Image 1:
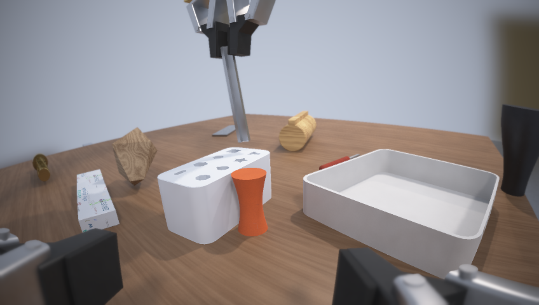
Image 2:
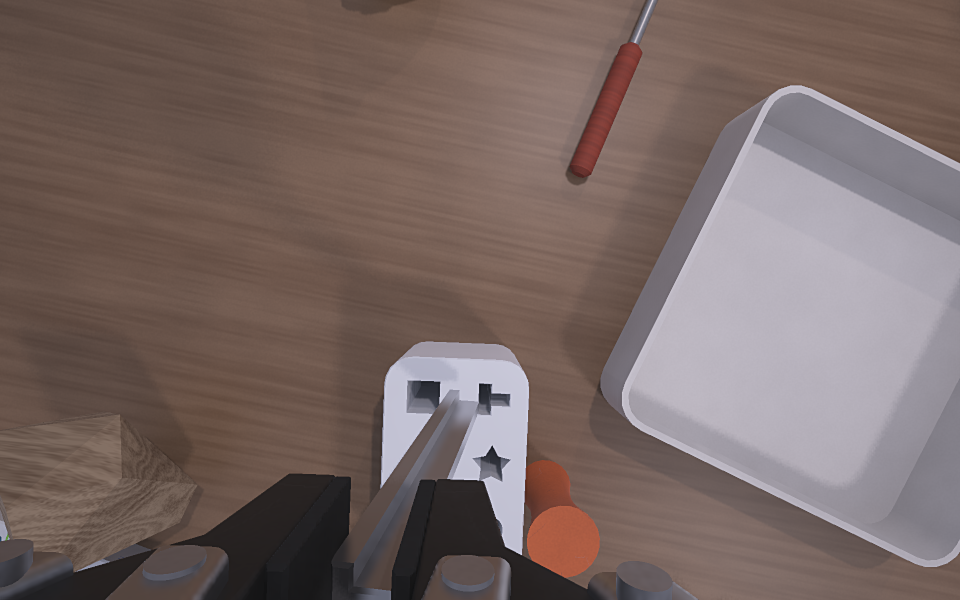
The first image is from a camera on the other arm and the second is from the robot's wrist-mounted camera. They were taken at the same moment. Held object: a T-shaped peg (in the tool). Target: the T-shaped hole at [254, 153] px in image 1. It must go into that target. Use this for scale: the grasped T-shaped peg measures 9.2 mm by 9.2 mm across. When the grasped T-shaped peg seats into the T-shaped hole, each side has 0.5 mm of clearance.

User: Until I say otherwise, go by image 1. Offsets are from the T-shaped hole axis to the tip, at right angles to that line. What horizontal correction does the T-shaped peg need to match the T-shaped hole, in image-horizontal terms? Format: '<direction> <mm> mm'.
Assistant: right 7.6 mm

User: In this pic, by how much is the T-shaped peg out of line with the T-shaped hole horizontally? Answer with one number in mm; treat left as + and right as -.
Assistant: +7.6 mm

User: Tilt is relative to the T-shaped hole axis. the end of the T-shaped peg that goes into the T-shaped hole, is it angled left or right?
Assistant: right

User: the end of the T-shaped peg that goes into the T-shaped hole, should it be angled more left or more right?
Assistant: left

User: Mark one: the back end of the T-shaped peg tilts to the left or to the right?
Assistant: left

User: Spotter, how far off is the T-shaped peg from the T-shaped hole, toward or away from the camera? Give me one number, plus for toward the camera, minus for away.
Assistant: -5.9 mm

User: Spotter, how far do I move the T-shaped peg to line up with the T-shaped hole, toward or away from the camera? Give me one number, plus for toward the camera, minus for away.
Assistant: +5.9 mm

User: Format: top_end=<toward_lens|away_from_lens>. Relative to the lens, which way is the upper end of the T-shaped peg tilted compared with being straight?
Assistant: top_end=away_from_lens

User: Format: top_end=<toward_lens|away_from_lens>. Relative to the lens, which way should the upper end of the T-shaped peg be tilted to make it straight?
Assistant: top_end=toward_lens
